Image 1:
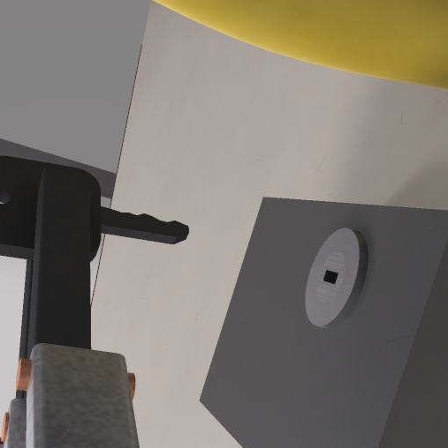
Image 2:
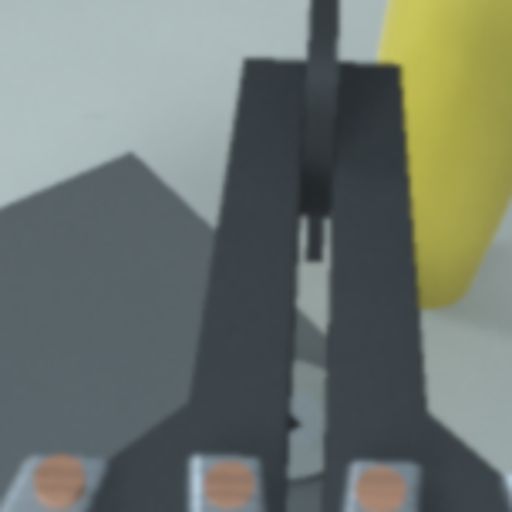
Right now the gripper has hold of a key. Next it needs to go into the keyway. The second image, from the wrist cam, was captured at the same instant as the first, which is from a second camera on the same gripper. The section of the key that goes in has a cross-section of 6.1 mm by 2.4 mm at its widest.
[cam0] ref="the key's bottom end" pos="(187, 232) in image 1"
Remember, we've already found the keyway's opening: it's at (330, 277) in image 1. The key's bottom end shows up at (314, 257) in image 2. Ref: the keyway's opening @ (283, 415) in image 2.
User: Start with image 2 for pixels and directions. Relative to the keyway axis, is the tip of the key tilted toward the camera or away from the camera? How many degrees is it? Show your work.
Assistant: Tip at (314, 257)
30 mm back along its center line: (321, 97)
If it were straight, that would be at (340, 83)
The difference has a component of 16.0 px toward the camera
At about 5.04 px/mm, that's 16.0 / 5.04 = 3.2 mm
Its back end leans asin(3.2 / 30) = 6° that way, so its tip points away from the camera
So: away, 6°
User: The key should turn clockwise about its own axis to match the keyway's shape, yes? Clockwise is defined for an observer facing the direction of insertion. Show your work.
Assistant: Across its tip, its midline runs from (305, 257) to (323, 258)
Matched to the keyway, that would run from (307, 261) to (321, 253)
So it's rolled about 42° clockwise
So: no
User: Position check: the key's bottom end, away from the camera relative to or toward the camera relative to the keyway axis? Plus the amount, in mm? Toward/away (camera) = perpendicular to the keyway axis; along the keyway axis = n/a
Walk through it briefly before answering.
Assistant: Image 2: tip at (314, 257), keyway at (283, 415)
Image 1: tip at (187, 232), keyway at (330, 277)
Let g be the gap along the axis, d the offset away from image 2's camera, and s the offset to the right in image 2
s ≈ 1.1 mm
In image 2 it looks 21.6 mm out along the axis: 0.63 g + 0.78 d = 21.6
In image 1 it looks 31.2 mm out along the axis: 0.91 g + 0.29 d - 0.31 s = 31.2
Solving: g = 34.8 mm, d = -0.4 mm
So: toward, 0.4 mm
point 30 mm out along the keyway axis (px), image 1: (206, 240)
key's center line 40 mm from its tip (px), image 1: (5, 203)
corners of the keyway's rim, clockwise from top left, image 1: (326, 269), (338, 273), (335, 284), (323, 280)
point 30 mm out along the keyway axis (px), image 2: (303, 279)
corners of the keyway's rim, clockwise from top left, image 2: (263, 406), (277, 398), (303, 425), (289, 433)
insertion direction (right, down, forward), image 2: [-0.12, 0.74, 0.66]
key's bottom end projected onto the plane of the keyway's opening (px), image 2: (290, 419)
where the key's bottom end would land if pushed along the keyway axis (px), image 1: (333, 276)
